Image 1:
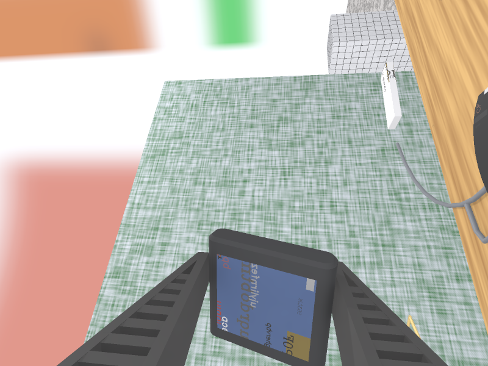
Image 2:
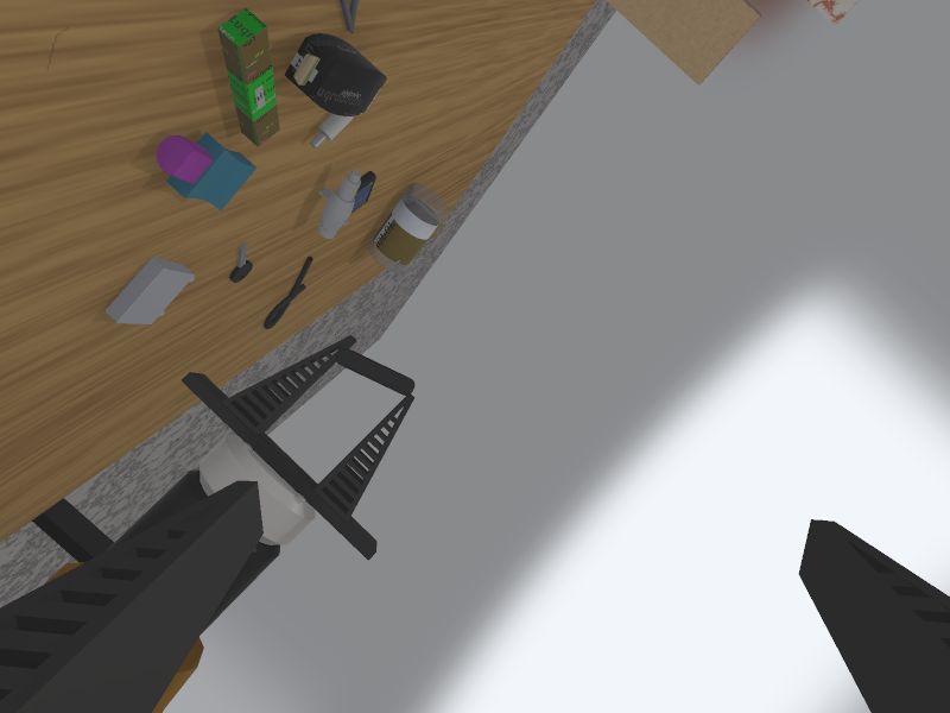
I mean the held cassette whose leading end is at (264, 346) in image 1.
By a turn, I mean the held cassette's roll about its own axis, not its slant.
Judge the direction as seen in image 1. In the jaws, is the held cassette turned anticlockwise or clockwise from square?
clockwise
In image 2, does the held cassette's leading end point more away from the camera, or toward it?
toward
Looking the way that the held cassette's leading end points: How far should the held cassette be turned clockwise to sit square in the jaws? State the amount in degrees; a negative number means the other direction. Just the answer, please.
-19
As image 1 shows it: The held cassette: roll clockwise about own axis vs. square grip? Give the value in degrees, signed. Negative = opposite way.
19
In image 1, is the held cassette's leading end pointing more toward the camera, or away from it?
away
